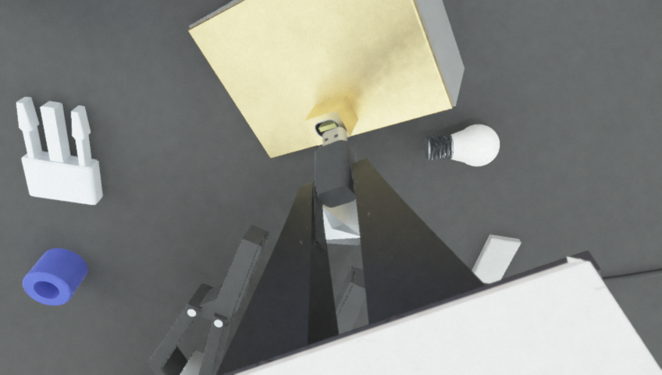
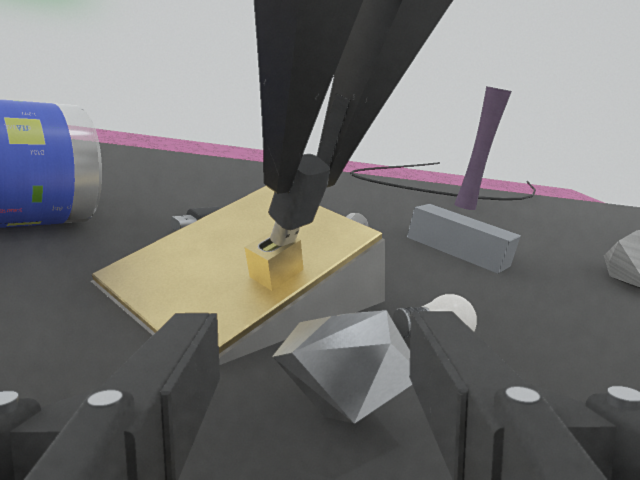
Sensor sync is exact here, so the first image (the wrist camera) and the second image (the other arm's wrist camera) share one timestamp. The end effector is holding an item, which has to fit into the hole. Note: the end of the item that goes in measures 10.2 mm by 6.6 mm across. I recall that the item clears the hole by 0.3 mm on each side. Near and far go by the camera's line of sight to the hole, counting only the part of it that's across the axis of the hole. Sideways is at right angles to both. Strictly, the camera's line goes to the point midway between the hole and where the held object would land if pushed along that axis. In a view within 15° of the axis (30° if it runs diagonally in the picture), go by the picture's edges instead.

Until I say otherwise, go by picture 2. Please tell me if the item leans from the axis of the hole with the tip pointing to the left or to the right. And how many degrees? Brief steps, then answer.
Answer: Tip at (282, 238)
30 mm back along its center line: (306, 172)
If it were straight, that would be at (274, 164)
The difference has a component of 30.9 px to the right
At about 2.99 px/mm, that's 30.9 / 2.99 = 10.3 mm
Its rear end leans asin(10.3 / 30) = 20° that way, so its tip points to the left
Answer: 20 degrees left
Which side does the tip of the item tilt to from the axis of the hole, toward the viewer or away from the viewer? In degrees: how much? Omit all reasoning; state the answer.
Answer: 8 degrees away
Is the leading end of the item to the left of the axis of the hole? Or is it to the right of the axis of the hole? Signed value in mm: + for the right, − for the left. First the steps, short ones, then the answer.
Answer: Tip at (282, 238), hole at (272, 243)
Gap along the axis ≈ 1.7 mm
Pushed straight in, it lands at (283, 242)
Its miss has a component of 10.6 px to the right
Scale that way ≈ 2.71 px/mm
Offset = 10.6 / 2.71 = 3.9 mm
Answer: 3.9
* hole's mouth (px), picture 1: (327, 128)
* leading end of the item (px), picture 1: (334, 134)
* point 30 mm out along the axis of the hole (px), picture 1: (303, 170)
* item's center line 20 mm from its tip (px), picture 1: (335, 170)
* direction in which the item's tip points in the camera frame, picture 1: [-0.02, -0.80, 0.60]
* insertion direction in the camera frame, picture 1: [0.30, -0.64, 0.70]
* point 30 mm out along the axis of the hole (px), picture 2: (263, 170)
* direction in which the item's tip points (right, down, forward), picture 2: [-0.31, 0.74, 0.60]
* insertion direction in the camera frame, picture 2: [0.06, 0.83, 0.56]
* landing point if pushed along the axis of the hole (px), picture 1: (335, 132)
